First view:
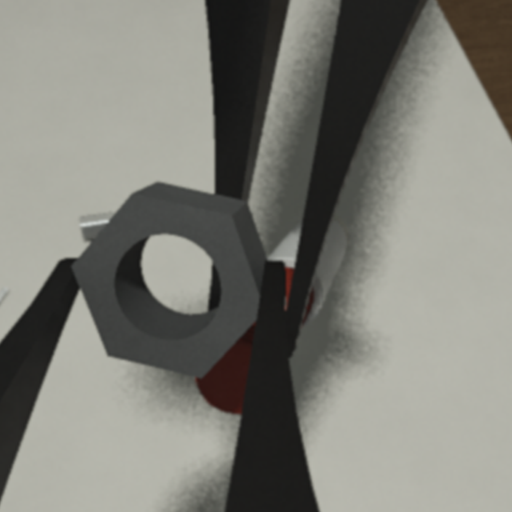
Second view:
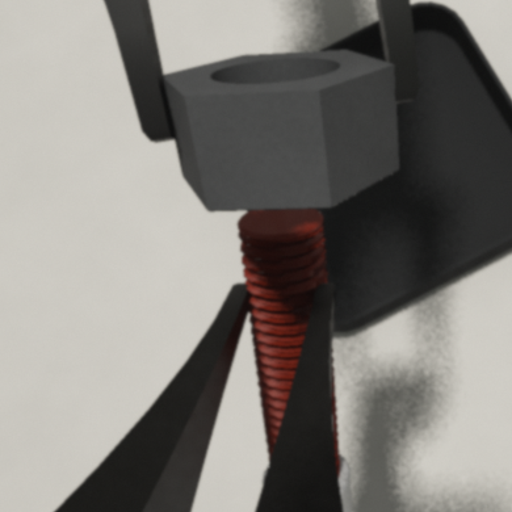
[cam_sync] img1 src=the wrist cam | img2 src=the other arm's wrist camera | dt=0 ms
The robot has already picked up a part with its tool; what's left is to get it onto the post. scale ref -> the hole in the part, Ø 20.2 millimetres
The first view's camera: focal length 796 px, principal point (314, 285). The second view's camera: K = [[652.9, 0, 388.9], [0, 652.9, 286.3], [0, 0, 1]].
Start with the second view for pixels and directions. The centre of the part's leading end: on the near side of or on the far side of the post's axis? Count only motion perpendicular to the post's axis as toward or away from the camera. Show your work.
The second view: leading end at (289, 174), post at (280, 218)
The first view: leading end at (189, 267), post at (233, 378)
Let g be the gap along the axis, d the offset away from the second view's camera, and s the offset to the right in the second view
s ≈ 2.7 mm
In the second view it looks 7.1 mm out along the axis: 0.93 g + 0.38 d = 7.1
In the first view it looks -14.5 mm out along the axis: 0.42 g + 0.76 d + 0.49 s = -14.5
Solving: g = 20.8 mm, d = -32.3 mm
Final answer: near side
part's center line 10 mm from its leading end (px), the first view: (177, 278)
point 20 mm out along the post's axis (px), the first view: (211, 411)
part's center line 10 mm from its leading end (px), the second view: (281, 114)
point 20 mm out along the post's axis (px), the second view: (271, 130)
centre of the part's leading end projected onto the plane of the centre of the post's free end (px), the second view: (299, 283)
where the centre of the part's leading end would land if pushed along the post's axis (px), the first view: (215, 246)
